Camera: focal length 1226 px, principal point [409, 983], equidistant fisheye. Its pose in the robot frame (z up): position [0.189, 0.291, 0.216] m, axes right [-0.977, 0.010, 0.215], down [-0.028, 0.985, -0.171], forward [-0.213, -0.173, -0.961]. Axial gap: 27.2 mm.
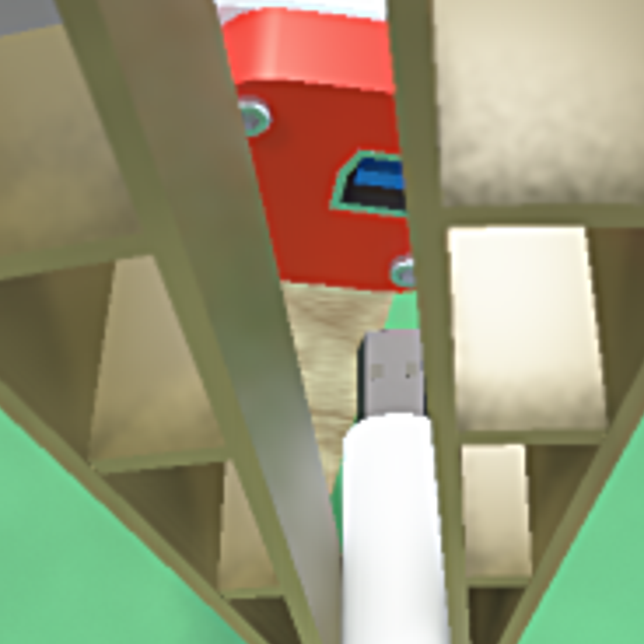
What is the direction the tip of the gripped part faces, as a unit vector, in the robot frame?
[0.00, -1.00, 0.02]
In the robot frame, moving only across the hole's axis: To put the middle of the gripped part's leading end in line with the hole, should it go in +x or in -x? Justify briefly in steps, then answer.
Move right ≈ -1.4 mm, along [-0.98, 0.00, 0.20]
Move away from the camera ≈ 1.0 mm, along [-0.20, 0.00, -0.98]
x: -1.4 × -0.98 + 1.0 × -0.2 = 1.2 mm
=> +x
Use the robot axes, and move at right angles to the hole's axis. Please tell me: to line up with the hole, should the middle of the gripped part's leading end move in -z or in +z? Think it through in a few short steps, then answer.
Move right ≈ -1.4 mm, along [-0.98, 0.00, 0.20]
Move away from the camera ≈ 1.0 mm, along [-0.20, 0.00, -0.98]
z: -1.4 × 0.2 + 1.0 × -0.98 = -1.3 mm
=> -z
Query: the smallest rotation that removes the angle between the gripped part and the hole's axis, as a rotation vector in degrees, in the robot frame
[1, 0, 0]
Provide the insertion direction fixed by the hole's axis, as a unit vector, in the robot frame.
[0.00, -1.00, 0.00]
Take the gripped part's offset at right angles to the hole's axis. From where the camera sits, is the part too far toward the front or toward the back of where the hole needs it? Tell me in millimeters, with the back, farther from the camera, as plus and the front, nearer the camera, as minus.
-1.0 mm
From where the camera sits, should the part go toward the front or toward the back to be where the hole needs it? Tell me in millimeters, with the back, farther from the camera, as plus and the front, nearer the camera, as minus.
+1.0 mm
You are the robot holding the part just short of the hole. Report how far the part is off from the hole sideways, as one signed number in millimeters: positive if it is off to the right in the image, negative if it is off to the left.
+1.4 mm
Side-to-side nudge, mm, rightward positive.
-1.4 mm
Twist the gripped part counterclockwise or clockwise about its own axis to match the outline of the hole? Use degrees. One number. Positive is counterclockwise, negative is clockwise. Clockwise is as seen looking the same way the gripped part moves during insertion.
-16
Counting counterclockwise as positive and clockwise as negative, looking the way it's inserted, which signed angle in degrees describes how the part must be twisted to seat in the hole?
-16°
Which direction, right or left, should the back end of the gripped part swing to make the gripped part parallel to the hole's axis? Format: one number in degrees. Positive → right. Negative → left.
0
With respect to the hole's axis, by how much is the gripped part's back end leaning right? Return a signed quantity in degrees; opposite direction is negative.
0
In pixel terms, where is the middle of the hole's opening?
[383, 184]
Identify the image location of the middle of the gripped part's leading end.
[396, 349]
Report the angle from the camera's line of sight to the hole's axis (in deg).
43°
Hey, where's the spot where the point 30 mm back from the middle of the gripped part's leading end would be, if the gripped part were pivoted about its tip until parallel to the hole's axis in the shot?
[399, 597]
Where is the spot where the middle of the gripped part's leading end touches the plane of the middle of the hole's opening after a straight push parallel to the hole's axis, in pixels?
[395, 178]
